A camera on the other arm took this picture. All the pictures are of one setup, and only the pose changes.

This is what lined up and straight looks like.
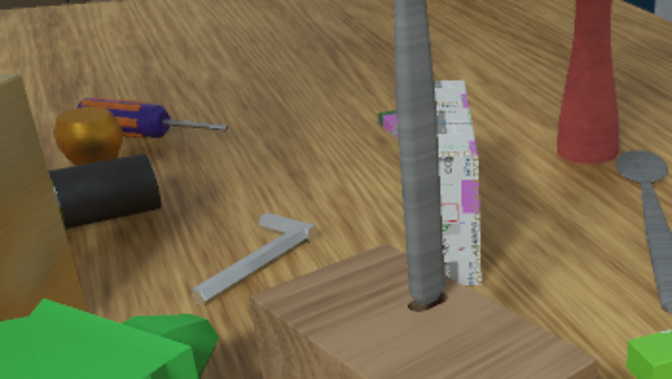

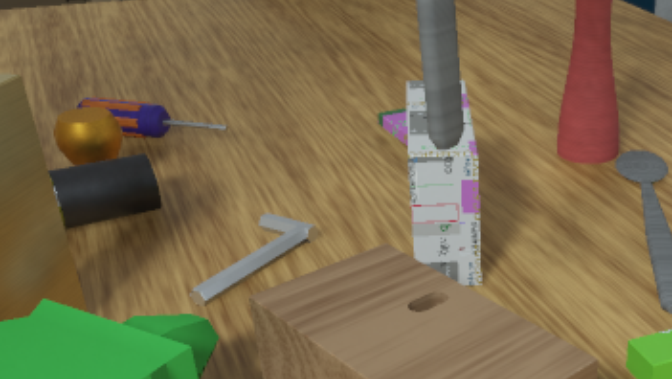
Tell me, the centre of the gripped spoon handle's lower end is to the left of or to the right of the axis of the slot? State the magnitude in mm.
right, 8.1 mm

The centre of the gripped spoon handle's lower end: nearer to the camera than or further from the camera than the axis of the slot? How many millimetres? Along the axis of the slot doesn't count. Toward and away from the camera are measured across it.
further, 5.9 mm

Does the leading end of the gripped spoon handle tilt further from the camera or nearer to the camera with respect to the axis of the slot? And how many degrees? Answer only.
nearer, 1 degree

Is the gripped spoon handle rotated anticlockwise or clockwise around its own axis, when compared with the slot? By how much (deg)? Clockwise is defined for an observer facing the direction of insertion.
anticlockwise, 8 degrees

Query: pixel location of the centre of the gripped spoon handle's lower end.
(447, 146)

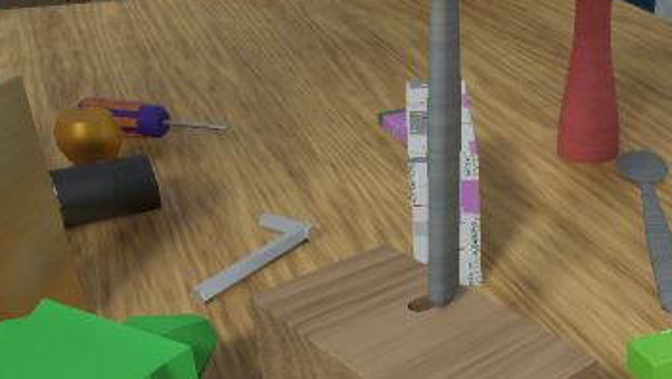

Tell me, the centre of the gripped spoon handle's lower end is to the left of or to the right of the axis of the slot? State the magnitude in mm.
right, 4.6 mm

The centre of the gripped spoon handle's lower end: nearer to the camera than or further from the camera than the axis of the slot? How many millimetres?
nearer, 3.1 mm

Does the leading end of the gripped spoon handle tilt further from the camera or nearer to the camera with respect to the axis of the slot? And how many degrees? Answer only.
nearer, 3 degrees

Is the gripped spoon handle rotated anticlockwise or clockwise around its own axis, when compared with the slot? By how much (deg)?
anticlockwise, 16 degrees

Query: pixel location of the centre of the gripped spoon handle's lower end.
(443, 302)

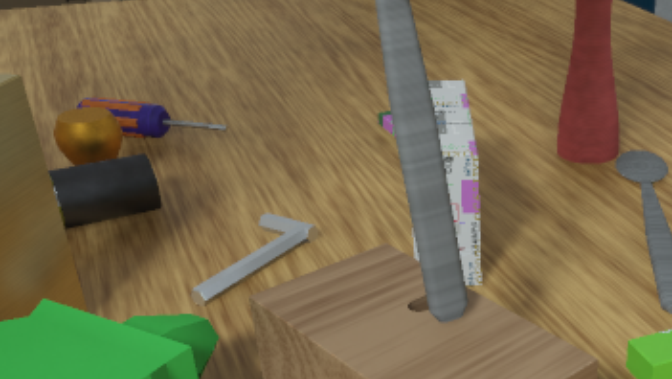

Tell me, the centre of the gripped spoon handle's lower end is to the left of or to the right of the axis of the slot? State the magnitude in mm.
right, 6.6 mm

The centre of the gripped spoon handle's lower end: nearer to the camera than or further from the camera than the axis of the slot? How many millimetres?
nearer, 11.4 mm

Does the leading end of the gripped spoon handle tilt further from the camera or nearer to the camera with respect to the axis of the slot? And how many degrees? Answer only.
nearer, 8 degrees

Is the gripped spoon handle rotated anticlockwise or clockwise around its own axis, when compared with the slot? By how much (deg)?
clockwise, 14 degrees

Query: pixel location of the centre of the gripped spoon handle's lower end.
(451, 318)

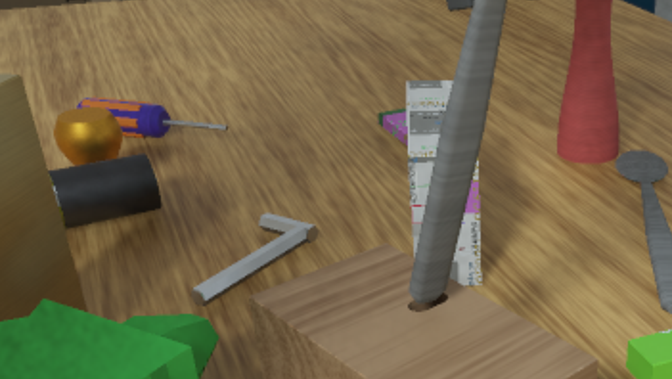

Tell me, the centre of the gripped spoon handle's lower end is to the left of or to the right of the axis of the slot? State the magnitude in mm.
left, 0.7 mm

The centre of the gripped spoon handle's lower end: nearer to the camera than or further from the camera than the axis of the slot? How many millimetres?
nearer, 2.5 mm

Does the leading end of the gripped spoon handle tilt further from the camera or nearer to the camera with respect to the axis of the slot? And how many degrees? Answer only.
further, 14 degrees

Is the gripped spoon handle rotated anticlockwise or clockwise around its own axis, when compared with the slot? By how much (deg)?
clockwise, 10 degrees

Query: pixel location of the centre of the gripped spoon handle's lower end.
(425, 298)

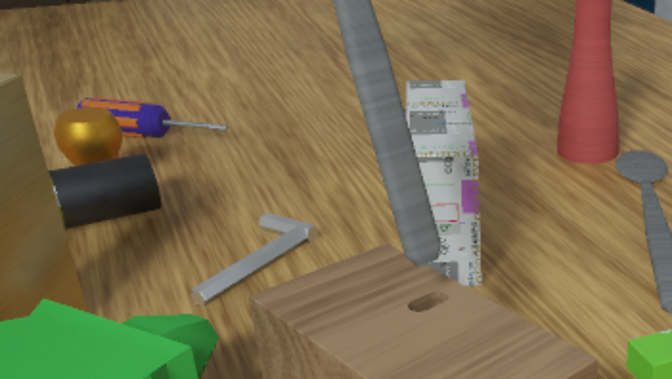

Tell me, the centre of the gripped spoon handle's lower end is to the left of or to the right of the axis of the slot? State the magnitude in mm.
right, 0.4 mm

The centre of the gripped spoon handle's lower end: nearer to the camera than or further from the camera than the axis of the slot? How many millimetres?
nearer, 0.5 mm

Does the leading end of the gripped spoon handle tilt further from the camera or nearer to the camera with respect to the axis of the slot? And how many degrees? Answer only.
nearer, 15 degrees

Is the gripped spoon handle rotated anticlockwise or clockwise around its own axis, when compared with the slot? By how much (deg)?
clockwise, 2 degrees

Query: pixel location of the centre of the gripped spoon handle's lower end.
(427, 262)

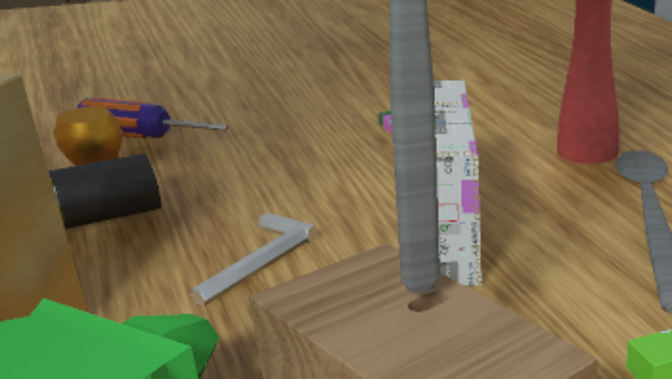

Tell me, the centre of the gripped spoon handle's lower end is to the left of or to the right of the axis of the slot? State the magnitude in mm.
left, 1.9 mm

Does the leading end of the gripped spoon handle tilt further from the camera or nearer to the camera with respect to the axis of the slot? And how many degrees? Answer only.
further, 2 degrees

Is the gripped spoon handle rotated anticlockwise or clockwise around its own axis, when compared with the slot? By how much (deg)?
clockwise, 18 degrees

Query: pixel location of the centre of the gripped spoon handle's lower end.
(421, 289)

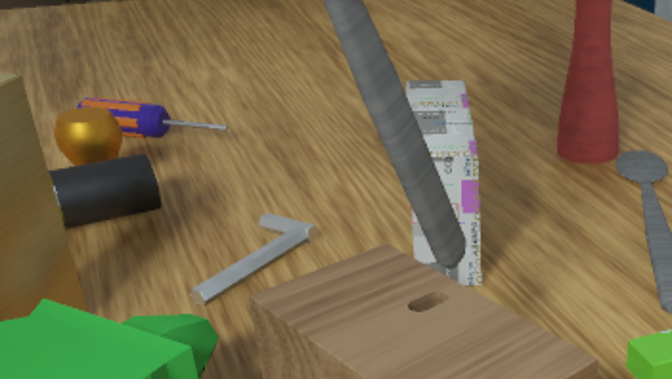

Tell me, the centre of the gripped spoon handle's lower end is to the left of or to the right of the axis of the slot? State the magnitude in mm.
right, 8.9 mm

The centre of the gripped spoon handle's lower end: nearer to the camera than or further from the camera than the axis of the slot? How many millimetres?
nearer, 4.5 mm

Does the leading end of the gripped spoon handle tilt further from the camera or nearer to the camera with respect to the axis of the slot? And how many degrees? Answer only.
further, 12 degrees

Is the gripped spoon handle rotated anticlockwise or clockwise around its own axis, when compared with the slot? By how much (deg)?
anticlockwise, 15 degrees

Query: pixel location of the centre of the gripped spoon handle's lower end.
(455, 260)
